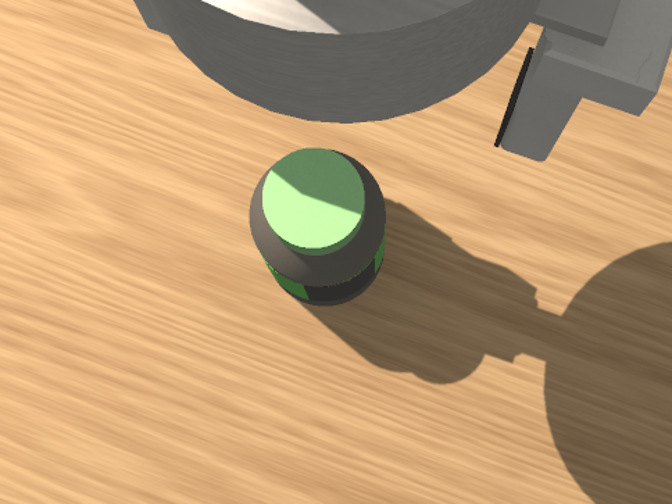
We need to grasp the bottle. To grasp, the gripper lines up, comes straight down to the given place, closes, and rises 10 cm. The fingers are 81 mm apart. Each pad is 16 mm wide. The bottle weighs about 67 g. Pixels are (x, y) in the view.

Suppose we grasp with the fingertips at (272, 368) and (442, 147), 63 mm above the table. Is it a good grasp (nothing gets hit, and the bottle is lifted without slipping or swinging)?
No.
